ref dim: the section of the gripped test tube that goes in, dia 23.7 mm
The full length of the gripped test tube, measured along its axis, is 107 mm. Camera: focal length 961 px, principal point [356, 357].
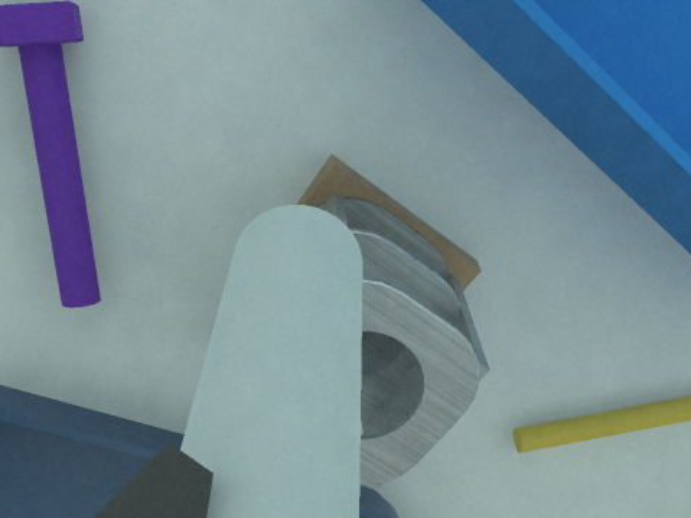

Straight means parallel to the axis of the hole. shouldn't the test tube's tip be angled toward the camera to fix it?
no

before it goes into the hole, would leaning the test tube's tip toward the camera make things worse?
yes

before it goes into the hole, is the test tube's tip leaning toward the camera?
yes

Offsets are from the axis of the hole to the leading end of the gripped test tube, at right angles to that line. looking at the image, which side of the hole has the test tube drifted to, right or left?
left

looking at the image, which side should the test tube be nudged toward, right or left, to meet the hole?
right

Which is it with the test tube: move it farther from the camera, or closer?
Move it farther from the camera, 32.7 mm.

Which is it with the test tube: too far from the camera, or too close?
Too close to the camera, 32.7 mm.

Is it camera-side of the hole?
Yes.

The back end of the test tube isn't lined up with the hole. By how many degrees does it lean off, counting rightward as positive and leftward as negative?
-3.5°

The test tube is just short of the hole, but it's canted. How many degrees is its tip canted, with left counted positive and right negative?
-3.5°

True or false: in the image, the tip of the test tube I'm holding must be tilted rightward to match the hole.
False
